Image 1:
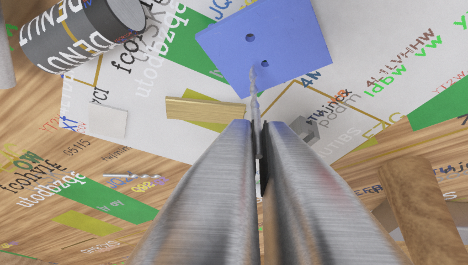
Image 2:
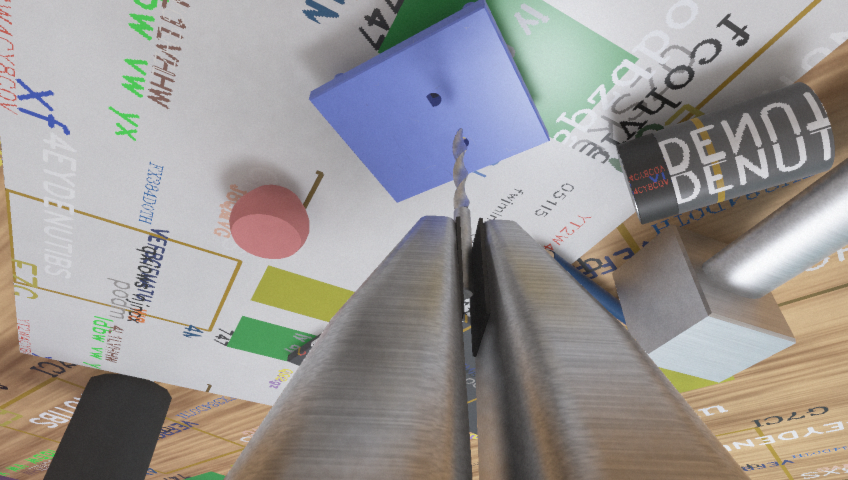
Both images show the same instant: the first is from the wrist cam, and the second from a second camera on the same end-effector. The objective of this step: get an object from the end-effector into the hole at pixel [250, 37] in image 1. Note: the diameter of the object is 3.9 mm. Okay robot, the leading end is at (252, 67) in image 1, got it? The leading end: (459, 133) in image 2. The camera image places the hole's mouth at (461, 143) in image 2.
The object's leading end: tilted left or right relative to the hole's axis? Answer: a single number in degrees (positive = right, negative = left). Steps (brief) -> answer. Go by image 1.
Leading end at (252, 67)
50 mm back along its center line: (258, 154)
If it were straight, that would be at (256, 155)
The difference has a component of 1.7 px right
At about 2.79 px/mm, that's 1.7 / 2.79 = 0.6 mm
Its tail end leans asin(0.6 / 50) = 1° that way, so its leading end points left
=> -1
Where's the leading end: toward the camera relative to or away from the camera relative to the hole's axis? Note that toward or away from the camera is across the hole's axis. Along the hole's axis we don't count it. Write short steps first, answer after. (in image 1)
Image 1: leading end at (252, 67), hole at (250, 37)
Image 2: leading end at (459, 133), hole at (461, 143)
Let g be the gap along the axis, d the offset away from image 1's camera, and s the offset to the right in image 1
s ≈ 0.6 mm
In image 1 it looks 13.3 mm out along the axis: 0.54 g + 0.84 d = 13.3
In image 2 it looks -2.5 mm out along the axis: 0.62 g - 0.78 d - 0.01 s = -2.5
Solving: g = 8.8 mm, d = 10.2 mm
=> away
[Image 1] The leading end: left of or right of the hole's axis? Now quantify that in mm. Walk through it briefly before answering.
Leading end at (252, 67), hole at (250, 37)
Gap along the axis ≈ 8.8 mm
Pushed straight in, it lands at (252, 56)
Its miss has a component of 1.2 px right
Scale that way ≈ 2.11 px/mm
Offset = 1.2 / 2.11 = 0.6 mm
=> right, 0.6 mm
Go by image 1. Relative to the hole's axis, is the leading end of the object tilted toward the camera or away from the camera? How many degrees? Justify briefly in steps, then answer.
If it were straight, the object would be seen about 38° from end-on
It's seen about 37° from end-on
Its tail end leans 38 - 37 = 1° toward the camera, so its leading end points away from the camera
=> away, 1°
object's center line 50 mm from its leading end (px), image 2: (464, 290)
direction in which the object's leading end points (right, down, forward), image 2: [0.02, -0.77, 0.64]
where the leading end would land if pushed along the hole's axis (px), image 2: (458, 113)
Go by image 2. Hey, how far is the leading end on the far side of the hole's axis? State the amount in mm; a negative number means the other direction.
-10.2
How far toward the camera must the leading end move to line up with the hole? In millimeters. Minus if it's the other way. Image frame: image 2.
-10.2
